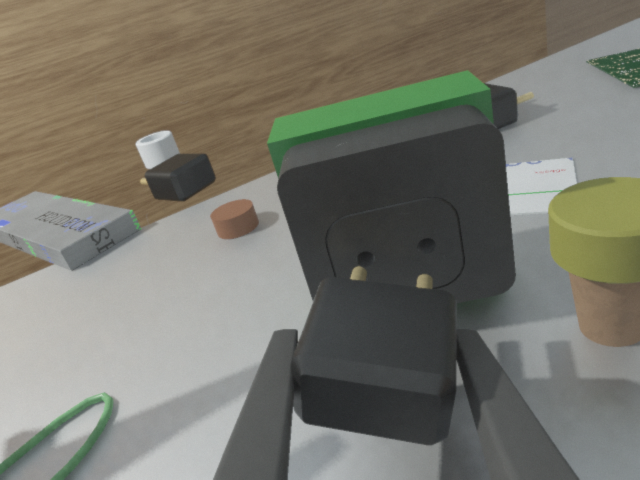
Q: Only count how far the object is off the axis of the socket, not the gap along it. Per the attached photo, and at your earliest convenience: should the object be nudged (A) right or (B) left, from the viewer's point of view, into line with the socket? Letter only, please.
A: A
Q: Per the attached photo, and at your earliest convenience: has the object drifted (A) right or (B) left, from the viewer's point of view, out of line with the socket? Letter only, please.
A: B
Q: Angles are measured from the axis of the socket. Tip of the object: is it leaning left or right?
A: Right.
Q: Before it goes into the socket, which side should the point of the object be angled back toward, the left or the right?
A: It should be angled back toward the left.
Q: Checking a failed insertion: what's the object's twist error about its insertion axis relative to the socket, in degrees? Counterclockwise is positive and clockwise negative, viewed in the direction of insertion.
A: -14°
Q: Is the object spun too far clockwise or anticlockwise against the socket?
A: clockwise
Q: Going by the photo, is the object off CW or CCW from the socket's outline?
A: It's off 14° CW.
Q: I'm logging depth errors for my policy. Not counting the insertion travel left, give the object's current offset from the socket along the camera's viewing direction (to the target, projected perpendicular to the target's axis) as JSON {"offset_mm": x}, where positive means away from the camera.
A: {"offset_mm": 1.6}
